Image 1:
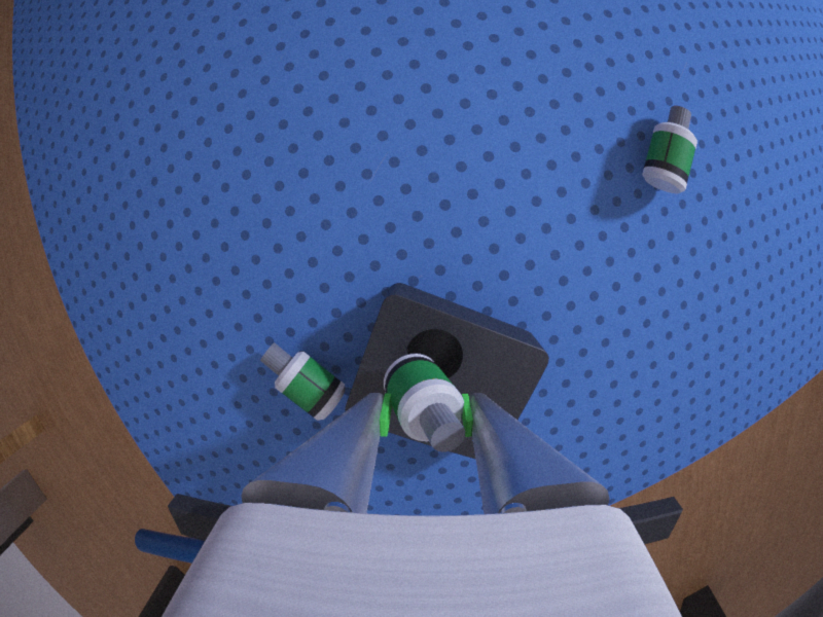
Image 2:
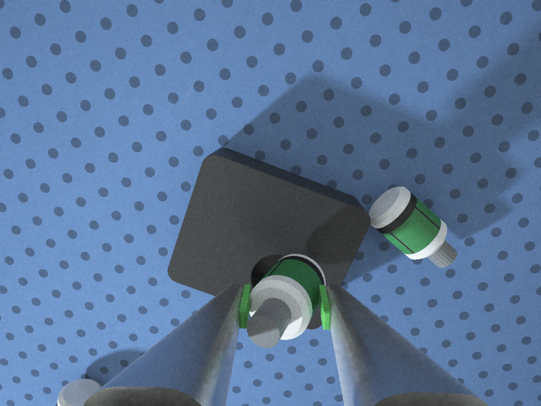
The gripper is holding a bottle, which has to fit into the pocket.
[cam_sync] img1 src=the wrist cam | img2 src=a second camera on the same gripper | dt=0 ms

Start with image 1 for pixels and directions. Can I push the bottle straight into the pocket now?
No. Swing the bottle's tail end 19 deg left, pivoting on its leading end. Move the bottle 9 mm right and 6 mm towards the camera. Then guide it straight in.
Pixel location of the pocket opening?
(434, 356)
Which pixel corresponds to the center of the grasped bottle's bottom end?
(410, 378)
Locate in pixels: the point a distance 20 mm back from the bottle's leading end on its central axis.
(426, 403)
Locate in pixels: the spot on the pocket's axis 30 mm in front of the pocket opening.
(435, 389)
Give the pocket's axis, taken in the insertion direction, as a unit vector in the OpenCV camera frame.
[0.04, -0.26, 0.96]
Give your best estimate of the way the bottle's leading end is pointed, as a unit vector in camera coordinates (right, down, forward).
[-0.28, -0.28, 0.92]
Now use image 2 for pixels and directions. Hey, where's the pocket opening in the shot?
(277, 278)
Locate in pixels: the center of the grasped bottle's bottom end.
(299, 277)
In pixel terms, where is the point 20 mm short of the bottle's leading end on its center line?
(284, 300)
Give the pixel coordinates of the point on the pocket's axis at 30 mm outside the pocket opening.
(275, 316)
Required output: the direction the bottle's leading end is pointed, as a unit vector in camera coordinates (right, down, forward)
[0.35, -0.22, 0.91]
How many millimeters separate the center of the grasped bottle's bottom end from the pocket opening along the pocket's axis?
10 mm
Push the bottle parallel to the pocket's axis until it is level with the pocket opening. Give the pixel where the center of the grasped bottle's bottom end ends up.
(299, 267)
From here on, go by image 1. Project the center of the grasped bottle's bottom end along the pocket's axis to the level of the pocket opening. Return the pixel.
(411, 368)
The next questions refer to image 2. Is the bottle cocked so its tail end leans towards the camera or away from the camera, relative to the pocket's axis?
Towards
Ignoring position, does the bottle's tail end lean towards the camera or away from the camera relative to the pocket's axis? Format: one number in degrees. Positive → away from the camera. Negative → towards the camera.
-3
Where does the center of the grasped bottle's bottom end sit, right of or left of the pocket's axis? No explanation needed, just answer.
Right
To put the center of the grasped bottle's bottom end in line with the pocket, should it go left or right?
Left
